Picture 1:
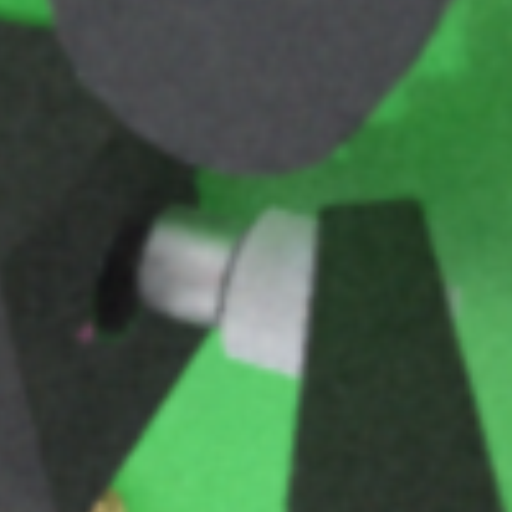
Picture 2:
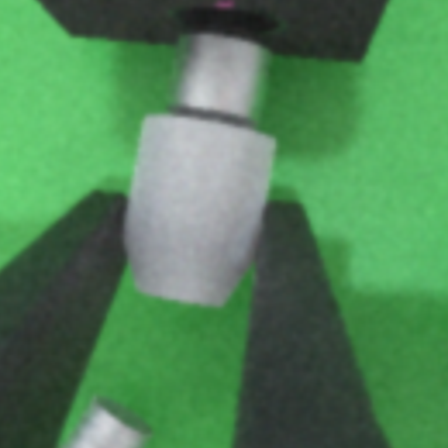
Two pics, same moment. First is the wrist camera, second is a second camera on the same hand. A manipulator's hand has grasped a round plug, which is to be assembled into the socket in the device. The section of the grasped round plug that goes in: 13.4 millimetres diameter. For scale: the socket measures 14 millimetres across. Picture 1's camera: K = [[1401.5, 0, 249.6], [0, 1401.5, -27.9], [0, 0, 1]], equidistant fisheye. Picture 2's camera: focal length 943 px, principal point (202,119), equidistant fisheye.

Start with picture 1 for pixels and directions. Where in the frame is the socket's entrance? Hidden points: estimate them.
(123,279)
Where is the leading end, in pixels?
(150,251)
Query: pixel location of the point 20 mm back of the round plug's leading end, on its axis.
(301,296)
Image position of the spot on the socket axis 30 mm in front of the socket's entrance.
(359,336)
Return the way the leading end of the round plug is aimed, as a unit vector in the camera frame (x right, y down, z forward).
[-0.92, -0.20, 0.35]
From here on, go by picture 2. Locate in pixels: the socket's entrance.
(228,20)
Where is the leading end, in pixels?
(227,33)
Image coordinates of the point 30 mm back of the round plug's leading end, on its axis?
(189,242)
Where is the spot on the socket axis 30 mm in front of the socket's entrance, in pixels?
(204,241)
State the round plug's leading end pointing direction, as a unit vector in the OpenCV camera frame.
[0.18, -0.98, 0.12]
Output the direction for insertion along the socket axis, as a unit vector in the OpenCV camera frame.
[0.11, -0.99, 0.13]
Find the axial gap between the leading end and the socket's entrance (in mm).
0.5 mm
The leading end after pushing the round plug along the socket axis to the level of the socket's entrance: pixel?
(227,30)
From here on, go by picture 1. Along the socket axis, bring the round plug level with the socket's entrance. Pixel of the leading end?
(147,251)
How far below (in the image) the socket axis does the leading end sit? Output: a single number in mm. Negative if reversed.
-4.1
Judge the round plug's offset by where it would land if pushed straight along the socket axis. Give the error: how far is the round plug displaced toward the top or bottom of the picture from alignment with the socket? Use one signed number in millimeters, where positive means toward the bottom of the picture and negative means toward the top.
-4.1 mm
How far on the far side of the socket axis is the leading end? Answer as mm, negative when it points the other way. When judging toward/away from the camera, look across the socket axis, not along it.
4.7
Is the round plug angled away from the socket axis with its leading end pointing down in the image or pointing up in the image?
Up
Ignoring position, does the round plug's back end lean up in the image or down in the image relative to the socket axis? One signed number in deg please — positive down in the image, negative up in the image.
3
